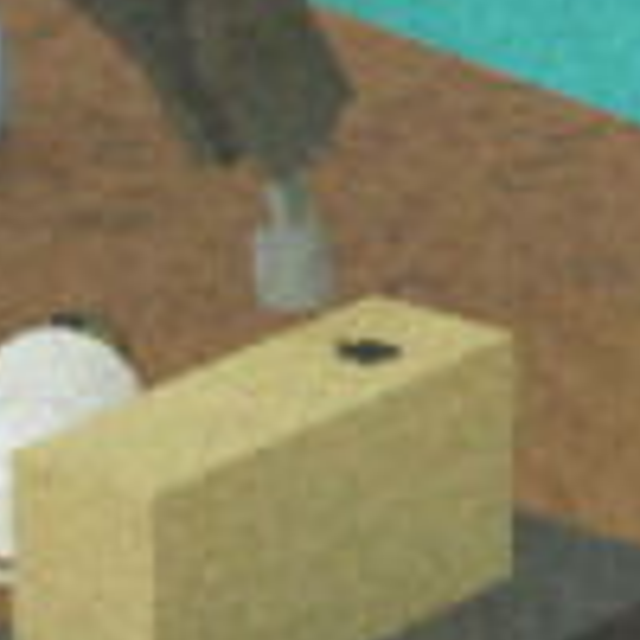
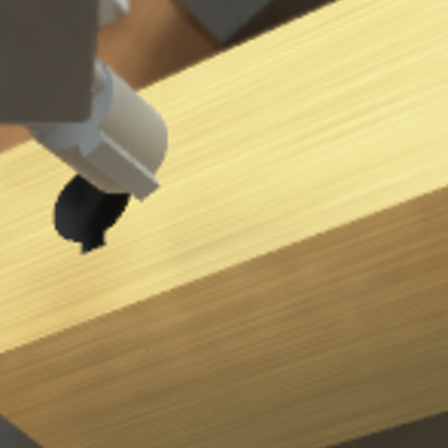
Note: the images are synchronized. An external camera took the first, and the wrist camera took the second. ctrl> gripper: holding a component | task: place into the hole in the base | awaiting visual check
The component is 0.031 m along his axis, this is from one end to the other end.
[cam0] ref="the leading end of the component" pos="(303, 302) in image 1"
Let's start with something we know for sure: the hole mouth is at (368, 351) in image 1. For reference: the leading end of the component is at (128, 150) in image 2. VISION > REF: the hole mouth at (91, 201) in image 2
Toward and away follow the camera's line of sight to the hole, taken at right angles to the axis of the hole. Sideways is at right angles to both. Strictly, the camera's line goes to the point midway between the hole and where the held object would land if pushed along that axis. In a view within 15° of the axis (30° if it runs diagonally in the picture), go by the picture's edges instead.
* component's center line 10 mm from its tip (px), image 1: (292, 222)
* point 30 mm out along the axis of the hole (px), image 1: (368, 116)
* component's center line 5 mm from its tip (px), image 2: (97, 125)
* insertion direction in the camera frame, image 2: [0.56, 0.41, 0.72]
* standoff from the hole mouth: 8 mm
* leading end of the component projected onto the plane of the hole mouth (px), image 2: (173, 201)
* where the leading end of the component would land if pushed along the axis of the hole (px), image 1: (304, 363)
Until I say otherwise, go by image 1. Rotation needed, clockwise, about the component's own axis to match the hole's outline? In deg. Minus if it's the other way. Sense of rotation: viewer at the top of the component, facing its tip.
+17
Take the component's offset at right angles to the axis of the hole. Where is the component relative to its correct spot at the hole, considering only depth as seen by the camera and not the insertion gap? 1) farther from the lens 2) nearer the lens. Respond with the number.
2
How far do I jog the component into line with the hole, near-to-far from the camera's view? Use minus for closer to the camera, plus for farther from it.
+4 mm
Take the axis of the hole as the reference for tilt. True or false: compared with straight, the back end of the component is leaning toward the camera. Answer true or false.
false
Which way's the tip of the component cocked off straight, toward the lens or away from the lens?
Toward
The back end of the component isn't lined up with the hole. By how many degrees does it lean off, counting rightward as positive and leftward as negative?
-8°
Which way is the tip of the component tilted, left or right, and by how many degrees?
Right, 8 degrees
